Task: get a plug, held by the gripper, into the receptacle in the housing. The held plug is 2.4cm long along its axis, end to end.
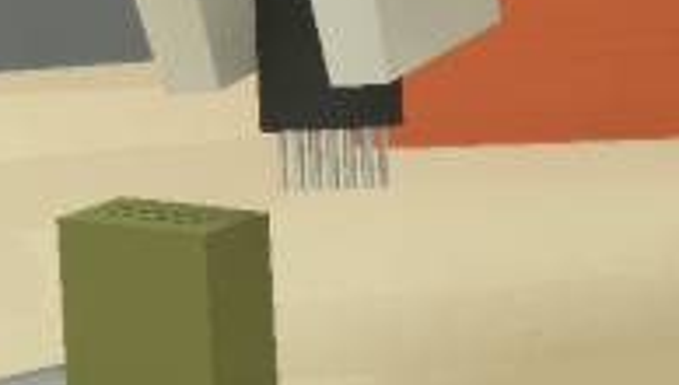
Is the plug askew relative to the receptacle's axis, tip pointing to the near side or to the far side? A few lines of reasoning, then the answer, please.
Tip at [333, 189]
10 mm back along its center line: [330, 101]
If it were straight, that would be at [329, 103]
The difference has a component of 3.4 px to the far side
At about 1.75 px/mm, that's 3.4 / 1.75 = 1.9 mm
Its rear end leans asin(1.9 / 10) = 11° that way, so its tip points to the near side
Final answer: near side

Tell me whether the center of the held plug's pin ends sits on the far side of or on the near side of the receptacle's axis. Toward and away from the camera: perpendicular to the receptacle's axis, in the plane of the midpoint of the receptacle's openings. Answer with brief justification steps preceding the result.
Tip at [333, 189], receptacle at [162, 215]
Gap along the axis ≈ 5.3 mm
Pushed straight in, it lands at [336, 234]
Its miss has a component of 31.2 px to the near side
Scale that way ≈ 1.91 px/mm
Offset = 31.2 / 1.91 = 16.3 mm
Final answer: near side

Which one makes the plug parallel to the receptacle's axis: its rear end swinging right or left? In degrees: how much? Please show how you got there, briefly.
Tip at [333, 189]
10 mm back along its center line: [330, 101]
If it were straight, that would be at [329, 103]
The difference has a component of 1.4 px right
At about 8.82 px/mm, that's 1.4 / 8.82 = 0.2 mm
Its rear end leans asin(0.2 / 10) = 1° that way, so its tip points left
Final answer: 1° left
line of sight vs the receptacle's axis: 77°
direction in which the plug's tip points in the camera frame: [0.05, 1.00, -0.08]
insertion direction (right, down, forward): [0.04, 0.99, 0.11]
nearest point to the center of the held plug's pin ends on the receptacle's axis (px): [160, 170]
